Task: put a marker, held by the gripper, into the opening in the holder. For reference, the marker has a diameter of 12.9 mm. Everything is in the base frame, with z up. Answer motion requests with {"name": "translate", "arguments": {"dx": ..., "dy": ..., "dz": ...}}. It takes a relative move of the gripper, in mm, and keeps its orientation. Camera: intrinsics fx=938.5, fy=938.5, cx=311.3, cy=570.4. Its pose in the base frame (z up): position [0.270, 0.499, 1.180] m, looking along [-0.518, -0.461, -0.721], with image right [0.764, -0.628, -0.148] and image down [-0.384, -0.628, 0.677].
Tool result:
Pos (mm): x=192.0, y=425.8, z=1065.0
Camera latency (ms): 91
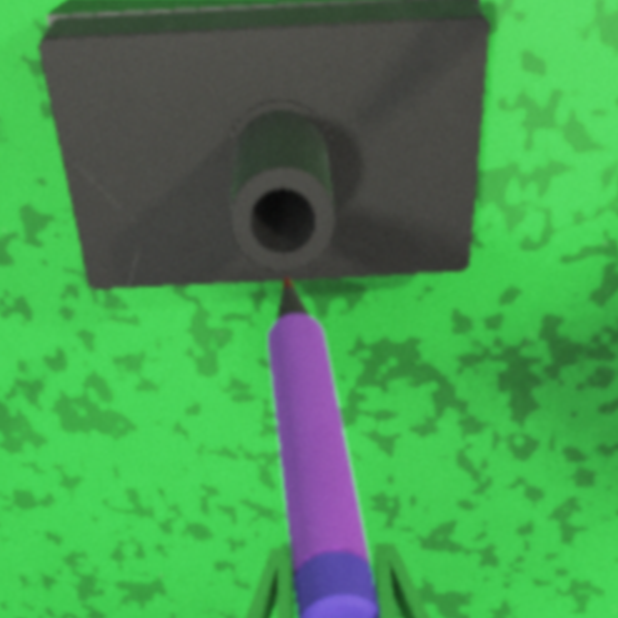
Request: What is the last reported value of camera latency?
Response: 91 ms
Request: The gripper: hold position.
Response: {"name": "translate", "arguments": {"dx": 0.0, "dy": 0.0, "dz": 0.0}}
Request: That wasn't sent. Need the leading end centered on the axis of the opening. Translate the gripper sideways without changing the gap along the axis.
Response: {"name": "translate", "arguments": {"dx": 8.3, "dy": 11.1, "dz": 0.0}}
